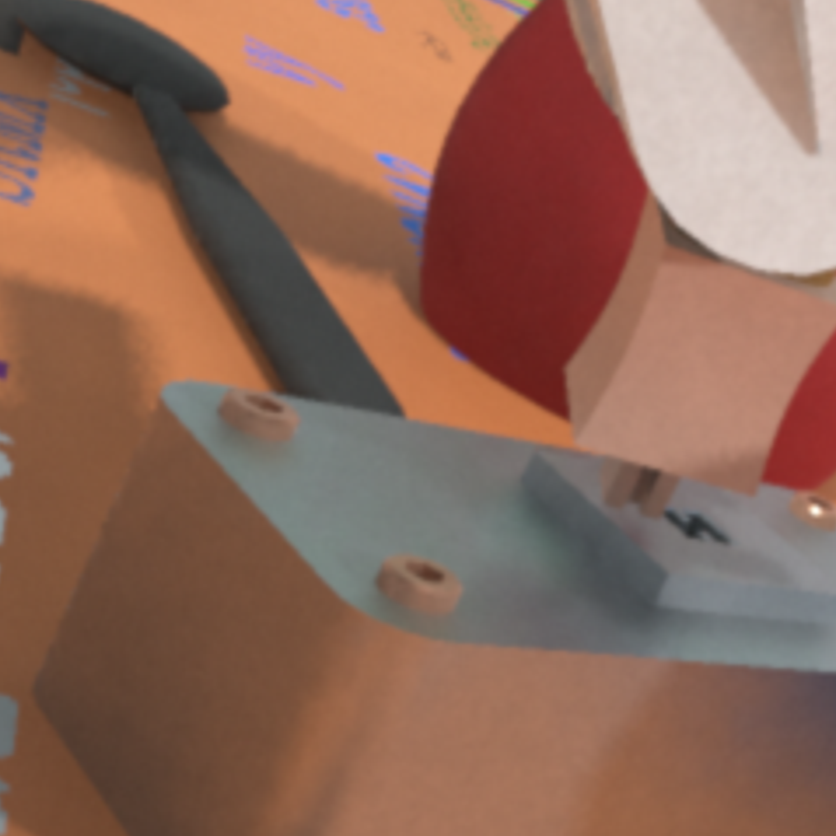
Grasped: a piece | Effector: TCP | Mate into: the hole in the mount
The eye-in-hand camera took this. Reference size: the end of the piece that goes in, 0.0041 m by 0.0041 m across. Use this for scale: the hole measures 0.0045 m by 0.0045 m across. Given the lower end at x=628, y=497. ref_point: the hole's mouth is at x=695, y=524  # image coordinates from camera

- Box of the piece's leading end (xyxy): [598, 475, 659, 519]
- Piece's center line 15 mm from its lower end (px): x=715, y=315
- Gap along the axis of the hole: 1.1 mm
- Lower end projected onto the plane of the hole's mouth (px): x=621, y=511
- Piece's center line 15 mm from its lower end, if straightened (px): x=722, y=305
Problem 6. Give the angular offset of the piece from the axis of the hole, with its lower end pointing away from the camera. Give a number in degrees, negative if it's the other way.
+10.9
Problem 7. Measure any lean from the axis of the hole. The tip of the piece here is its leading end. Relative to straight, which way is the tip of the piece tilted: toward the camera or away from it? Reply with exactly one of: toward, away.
away
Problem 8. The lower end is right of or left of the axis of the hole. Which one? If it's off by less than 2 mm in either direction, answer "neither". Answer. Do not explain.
Left
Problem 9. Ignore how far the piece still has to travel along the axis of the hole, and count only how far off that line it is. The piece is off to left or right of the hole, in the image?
Left
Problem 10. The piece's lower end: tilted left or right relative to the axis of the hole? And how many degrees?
Right, 0.2°
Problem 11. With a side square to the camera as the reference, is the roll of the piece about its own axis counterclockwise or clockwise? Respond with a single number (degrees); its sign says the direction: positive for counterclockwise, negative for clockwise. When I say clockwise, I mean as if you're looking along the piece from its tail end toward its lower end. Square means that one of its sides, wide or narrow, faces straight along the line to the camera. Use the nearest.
+16.9
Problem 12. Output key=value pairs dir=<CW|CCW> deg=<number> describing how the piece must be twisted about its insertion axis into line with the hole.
dir=CCW deg=25.4
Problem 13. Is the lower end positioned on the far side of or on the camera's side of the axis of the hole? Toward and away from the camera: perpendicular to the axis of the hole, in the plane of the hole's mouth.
Camera's side
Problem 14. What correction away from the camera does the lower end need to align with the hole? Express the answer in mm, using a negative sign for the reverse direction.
+4.3
